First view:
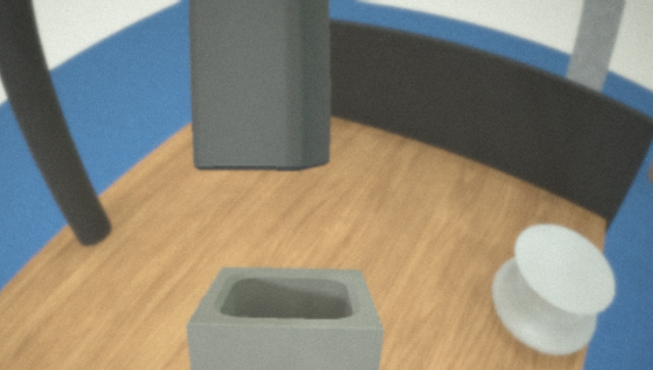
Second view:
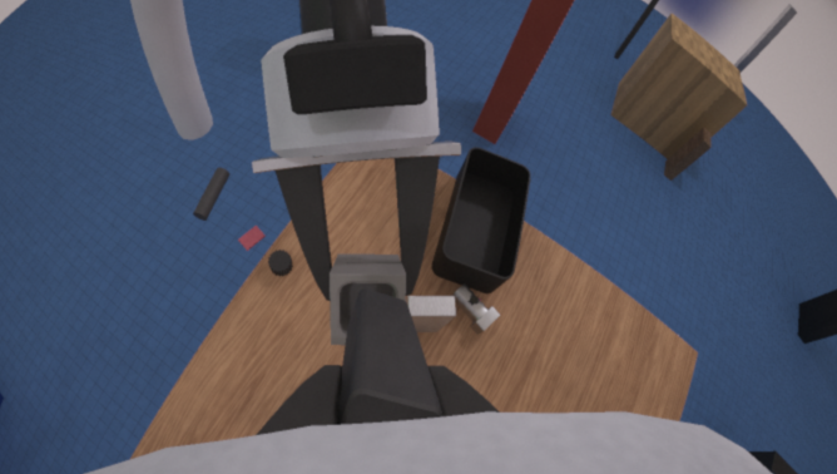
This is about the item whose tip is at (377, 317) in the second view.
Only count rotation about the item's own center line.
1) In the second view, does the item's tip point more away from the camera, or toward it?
Away
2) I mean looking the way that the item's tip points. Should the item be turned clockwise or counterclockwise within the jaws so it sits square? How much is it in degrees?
Counterclockwise, 17°
